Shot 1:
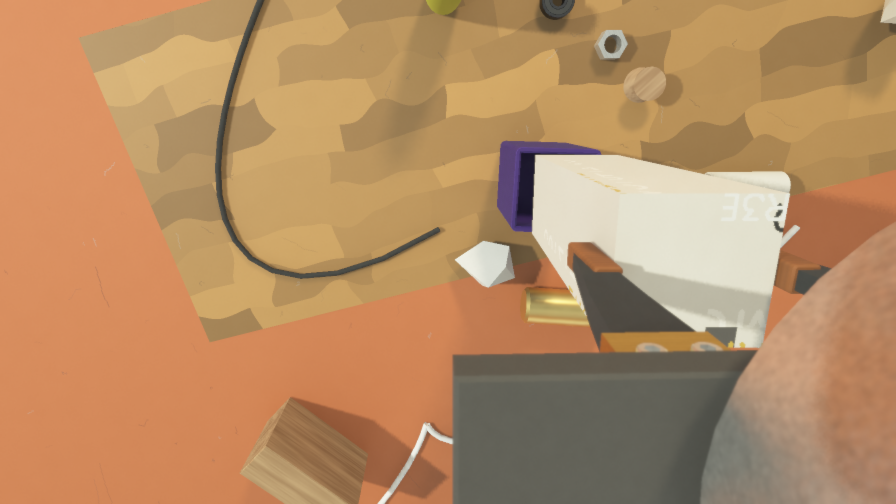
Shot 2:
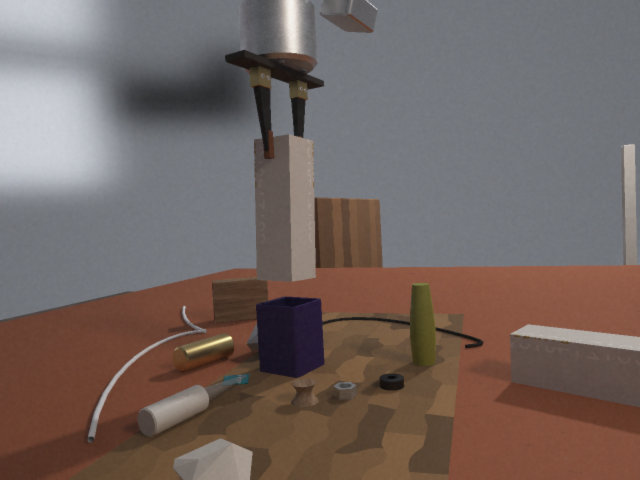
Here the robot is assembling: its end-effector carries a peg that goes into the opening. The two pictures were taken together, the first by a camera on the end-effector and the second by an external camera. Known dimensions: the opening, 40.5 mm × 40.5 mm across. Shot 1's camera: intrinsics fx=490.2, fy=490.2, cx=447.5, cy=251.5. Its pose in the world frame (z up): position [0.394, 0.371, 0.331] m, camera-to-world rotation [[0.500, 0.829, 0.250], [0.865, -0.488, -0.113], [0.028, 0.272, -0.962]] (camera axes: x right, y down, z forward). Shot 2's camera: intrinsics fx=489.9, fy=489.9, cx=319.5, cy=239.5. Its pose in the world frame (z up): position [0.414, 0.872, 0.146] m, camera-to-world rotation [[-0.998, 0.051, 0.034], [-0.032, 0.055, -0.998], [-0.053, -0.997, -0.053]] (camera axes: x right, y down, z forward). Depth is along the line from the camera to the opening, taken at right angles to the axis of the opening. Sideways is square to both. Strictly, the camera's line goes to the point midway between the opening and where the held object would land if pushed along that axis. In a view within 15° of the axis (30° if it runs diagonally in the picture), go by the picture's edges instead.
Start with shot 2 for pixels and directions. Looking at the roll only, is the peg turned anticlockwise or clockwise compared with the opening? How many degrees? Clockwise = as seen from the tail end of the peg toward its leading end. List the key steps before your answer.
Across its leading end, its midline runs from (269,278) to (304,279)
Matched to the opening, that would run from (270,278) to (303,279)
So it's rolled about 2° anticlockwise
Answer: anticlockwise, 2 degrees

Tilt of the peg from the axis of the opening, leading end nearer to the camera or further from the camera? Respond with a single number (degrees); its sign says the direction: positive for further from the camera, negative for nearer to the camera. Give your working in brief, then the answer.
If it were straight, the peg would be seen about 83° from end-on
It's seen about 84° from end-on
Its tail end leans 84 - 83 = 1° further from the camera, so its leading end points nearer to the camera
Answer: -1

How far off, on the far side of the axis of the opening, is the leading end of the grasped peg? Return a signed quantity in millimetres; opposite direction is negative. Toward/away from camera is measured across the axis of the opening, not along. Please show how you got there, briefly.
Shot 2: leading end at (286,278), opening at (288,301)
Shot 1: leading end at (573,194), opening at (555,191)
Let g be the gap along the axis, d the offset away from shot 2's camera, and s the offset to the right in shot 2
s ≈ -0.8 mm
In shot 2 it looks 21.4 mm out along the axis: 0.98 g + 0.17 d = 21.4
In shot 1 it looks -3.2 mm across the axis (down is positive): 0.93 d - 0.38 s = -3.2
Solving: g = 22.5 mm, d = -3.8 mm
Answer: -3.8

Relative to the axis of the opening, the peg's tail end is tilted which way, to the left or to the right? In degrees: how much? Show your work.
Leading end at (286,278)
50 mm back along its center line: (285,225)
If it were straight, that would be at (283,226)
The difference has a component of 2.0 px to the right
At about 1.06 px/mm, that's 2.0 / 1.06 = 1.9 mm
Its tail end leans asin(1.9 / 50) = 2° that way, so its leading end points to the left
Answer: right, 2 degrees
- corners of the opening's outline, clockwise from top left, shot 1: (521,152), (596,155), (588,228), (516,226)
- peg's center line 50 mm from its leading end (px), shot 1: (601,213)
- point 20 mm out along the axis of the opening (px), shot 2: (287,280)
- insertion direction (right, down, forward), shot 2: [0.05, 1.00, 0.05]
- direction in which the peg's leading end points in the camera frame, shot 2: [0.02, 1.00, 0.02]
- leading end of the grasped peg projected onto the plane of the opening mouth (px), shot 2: (288,302)
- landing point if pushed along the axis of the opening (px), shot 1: (562,188)

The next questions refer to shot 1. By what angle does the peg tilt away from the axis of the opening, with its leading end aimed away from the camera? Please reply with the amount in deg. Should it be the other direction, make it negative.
3

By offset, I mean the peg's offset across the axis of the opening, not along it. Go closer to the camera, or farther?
Closer.

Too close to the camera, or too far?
Too far.
